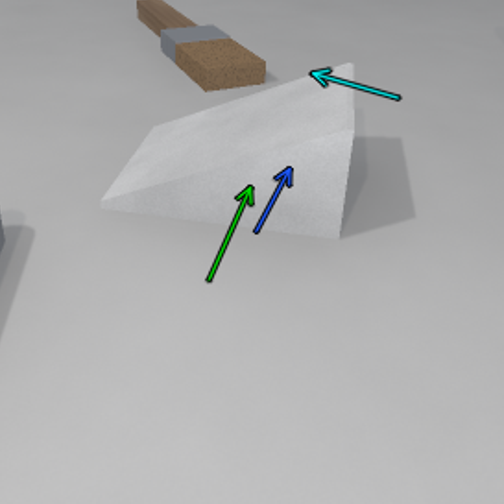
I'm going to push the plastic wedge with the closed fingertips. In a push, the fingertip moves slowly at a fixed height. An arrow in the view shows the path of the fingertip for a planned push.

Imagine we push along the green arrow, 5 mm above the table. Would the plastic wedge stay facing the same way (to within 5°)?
Yes
